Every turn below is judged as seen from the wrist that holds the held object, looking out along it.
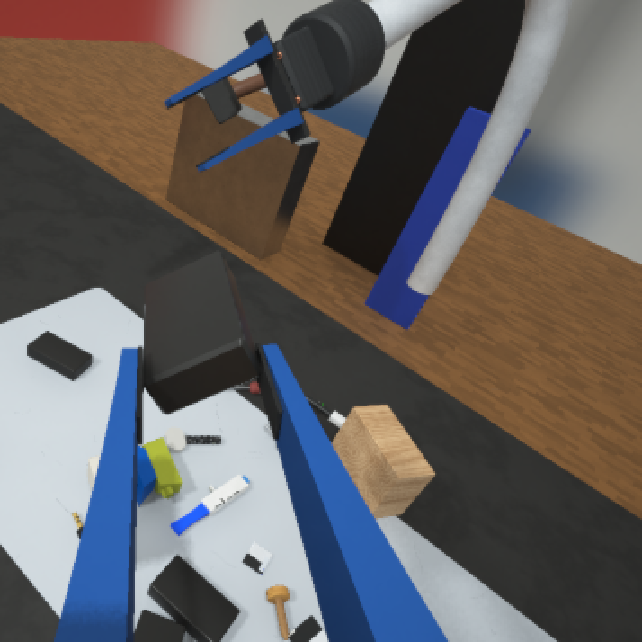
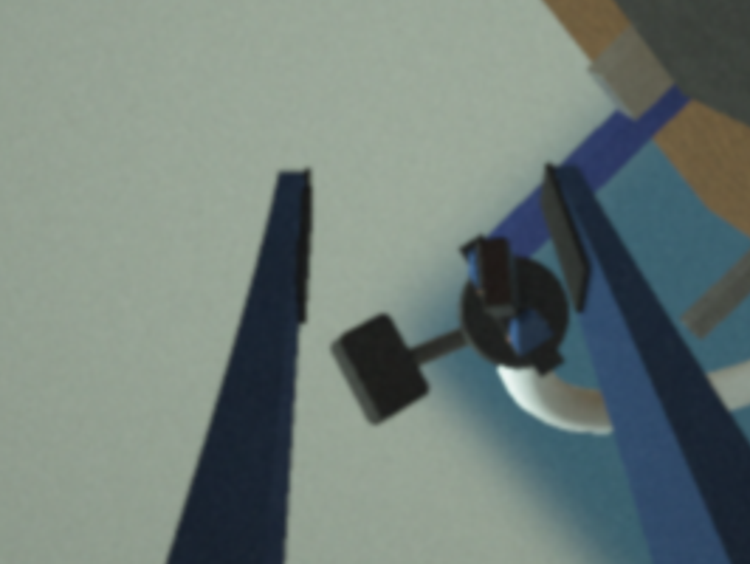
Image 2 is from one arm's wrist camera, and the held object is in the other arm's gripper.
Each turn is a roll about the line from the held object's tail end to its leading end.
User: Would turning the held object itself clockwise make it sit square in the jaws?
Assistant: Yes

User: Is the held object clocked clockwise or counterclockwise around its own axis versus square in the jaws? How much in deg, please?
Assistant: Counterclockwise, 27.6°
